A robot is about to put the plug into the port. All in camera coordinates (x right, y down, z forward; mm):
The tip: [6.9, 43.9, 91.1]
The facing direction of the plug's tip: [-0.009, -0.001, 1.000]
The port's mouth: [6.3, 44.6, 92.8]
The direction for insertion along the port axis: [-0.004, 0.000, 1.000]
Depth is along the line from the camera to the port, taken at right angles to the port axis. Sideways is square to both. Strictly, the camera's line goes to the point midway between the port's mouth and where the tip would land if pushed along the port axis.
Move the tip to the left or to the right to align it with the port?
Left

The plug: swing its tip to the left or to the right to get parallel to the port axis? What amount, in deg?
0°

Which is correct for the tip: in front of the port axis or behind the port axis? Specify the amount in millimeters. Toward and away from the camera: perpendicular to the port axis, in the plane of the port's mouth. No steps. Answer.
In front, 0.6 mm

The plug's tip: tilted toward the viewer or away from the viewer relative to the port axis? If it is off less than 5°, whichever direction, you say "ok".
ok
